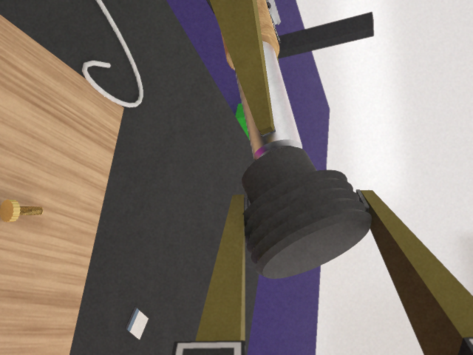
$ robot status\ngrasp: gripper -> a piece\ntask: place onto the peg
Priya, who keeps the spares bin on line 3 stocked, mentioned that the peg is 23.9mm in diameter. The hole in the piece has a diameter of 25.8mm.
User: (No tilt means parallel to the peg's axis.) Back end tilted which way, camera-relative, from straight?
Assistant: Toward the camera.

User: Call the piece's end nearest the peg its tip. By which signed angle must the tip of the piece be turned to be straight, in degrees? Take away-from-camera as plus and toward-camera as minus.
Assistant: -4°

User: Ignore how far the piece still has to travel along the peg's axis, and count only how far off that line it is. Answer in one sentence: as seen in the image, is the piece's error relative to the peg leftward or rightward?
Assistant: Its error is leftward.

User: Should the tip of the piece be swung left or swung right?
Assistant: It should be swung right.
